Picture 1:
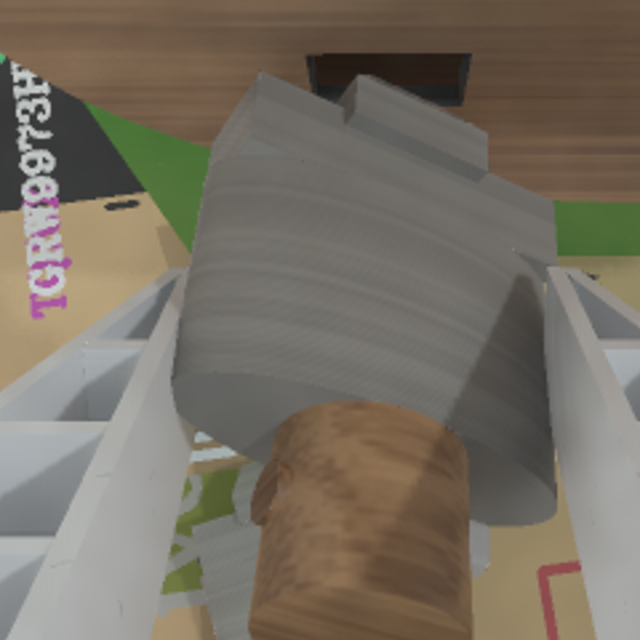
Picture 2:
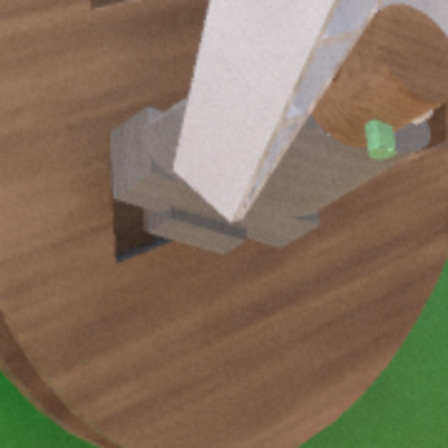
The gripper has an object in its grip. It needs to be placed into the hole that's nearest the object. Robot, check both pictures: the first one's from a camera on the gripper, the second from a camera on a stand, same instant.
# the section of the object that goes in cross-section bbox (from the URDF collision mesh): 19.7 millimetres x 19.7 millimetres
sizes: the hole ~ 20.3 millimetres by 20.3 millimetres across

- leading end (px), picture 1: (388, 118)
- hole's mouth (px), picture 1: (388, 81)
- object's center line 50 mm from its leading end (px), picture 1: (372, 419)
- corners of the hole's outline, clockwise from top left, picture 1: (310, 55), (466, 55), (457, 104), (318, 105)
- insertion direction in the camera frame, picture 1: [0.00, -0.97, 0.25]
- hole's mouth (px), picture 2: (146, 199)
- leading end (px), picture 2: (164, 212)
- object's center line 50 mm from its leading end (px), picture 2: (326, 110)
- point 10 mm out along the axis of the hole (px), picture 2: (184, 204)
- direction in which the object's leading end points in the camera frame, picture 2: [-0.67, 0.50, 0.55]
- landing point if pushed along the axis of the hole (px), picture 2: (146, 209)
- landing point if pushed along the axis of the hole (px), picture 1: (388, 86)
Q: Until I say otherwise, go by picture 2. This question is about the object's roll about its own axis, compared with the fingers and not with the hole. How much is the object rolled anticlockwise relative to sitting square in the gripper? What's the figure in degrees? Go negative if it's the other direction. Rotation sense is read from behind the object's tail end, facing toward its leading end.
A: -29
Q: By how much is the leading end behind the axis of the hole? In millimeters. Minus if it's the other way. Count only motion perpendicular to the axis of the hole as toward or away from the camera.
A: 0.7
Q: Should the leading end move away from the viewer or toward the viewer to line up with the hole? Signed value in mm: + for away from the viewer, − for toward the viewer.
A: -0.7
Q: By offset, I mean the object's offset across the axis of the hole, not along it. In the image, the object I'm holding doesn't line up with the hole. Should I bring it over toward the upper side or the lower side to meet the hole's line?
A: upper
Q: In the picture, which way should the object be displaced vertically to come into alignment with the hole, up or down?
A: Up
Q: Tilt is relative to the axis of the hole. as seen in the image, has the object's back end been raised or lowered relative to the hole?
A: it's been raised.
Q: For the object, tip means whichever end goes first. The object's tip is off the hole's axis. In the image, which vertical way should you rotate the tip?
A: Up
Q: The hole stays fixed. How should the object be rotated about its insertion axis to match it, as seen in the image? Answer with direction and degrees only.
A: counterclockwise 29 degrees
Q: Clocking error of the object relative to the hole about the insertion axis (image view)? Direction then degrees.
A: CW 29 deg
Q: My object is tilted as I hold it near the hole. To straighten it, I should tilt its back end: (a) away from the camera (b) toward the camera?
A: a
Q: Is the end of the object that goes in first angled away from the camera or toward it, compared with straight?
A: away
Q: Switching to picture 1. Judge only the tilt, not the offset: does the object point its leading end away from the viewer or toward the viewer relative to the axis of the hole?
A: away
